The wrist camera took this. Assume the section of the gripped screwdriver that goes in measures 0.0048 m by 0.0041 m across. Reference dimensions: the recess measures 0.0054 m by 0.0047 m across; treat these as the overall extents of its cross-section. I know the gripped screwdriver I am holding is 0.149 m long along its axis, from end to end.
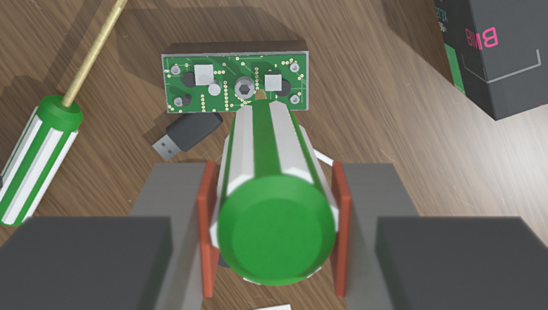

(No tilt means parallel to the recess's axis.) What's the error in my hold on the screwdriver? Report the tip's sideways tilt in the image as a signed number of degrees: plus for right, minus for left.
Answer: -2°
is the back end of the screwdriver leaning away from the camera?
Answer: no
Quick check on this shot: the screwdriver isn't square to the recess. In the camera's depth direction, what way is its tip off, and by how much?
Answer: Away from the camera, 6°
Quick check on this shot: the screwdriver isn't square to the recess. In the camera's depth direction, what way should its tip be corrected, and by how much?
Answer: Toward the camera, 6°
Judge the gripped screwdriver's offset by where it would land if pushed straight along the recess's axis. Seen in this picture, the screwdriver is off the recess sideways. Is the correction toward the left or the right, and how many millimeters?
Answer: Toward the left, 7.4 mm
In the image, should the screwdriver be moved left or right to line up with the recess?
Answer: Left
